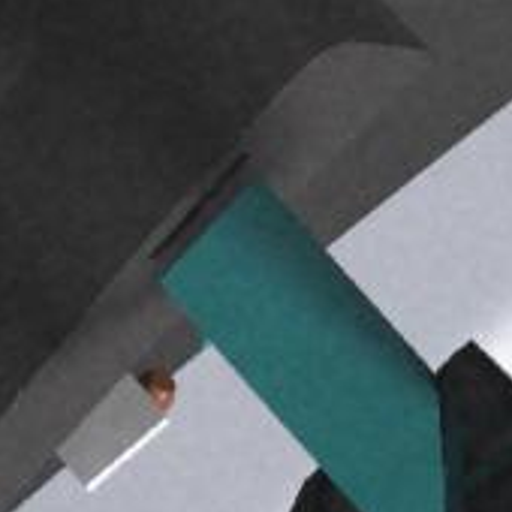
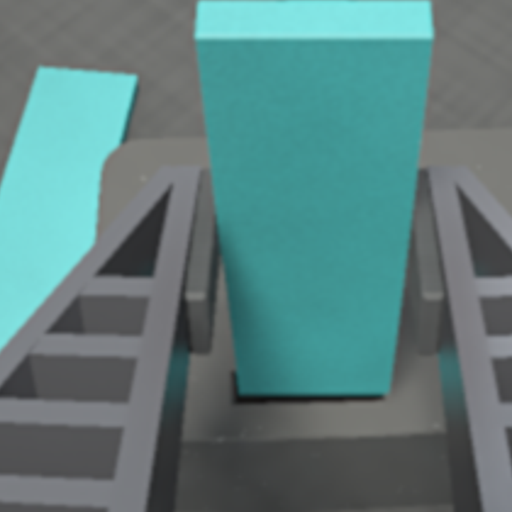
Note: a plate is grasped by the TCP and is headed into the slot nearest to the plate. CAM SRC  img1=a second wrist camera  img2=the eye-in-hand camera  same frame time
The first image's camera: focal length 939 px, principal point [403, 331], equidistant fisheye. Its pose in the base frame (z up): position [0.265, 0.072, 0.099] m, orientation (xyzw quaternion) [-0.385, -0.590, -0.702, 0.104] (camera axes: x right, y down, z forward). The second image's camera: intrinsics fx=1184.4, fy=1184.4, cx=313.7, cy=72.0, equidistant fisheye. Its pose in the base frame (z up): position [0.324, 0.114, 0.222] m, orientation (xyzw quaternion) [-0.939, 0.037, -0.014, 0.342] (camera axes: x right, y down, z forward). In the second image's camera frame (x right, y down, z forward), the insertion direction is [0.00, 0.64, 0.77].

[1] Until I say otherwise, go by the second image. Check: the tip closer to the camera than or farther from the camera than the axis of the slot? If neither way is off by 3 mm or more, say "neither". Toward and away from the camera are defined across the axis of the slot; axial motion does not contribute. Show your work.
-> The second image: tip at [314, 380], slot at [307, 386]
The first image: tip at [209, 230], slot at [200, 206]
Let g be the gap along the axis, d the offset away from the second image's camera, and s the offset to the right in the second image
s ≈ 1.0 mm
In the second image it looks 0.8 mm out along the axis: 0.42 g + 0.91 d - 0.01 s = 0.8
In the first image it looks 3.4 mm out along the axis: 0.97 g + 0.21 d + 0.1 s = 3.4
Solving: g = 3.6 mm, d = -0.8 mm
So: neither
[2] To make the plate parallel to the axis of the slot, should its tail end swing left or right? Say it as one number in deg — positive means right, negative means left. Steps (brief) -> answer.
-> Tip at [314, 380]
50 mm back along its center line: [314, 178]
If it were straight, that would be at [314, 177]
The difference has a component of 0.1 px left
At about 9.57 px/mm, that's 0.1 / 9.57 = 0.0 mm
Its tail end leans asin(0.0 / 50) = 0° that way
So: 0
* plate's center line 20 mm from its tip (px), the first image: [302, 336]
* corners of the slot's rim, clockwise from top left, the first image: [239, 156], [255, 153], [165, 252], [148, 258]
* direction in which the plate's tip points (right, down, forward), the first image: [-0.66, -0.75, 0.00]
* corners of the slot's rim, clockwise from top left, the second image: [232, 372], [380, 368], [383, 399], [232, 403]
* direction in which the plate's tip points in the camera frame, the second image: [0.00, 0.64, 0.77]
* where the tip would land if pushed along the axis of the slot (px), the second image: [314, 391]
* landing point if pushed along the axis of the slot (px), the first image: [193, 212]
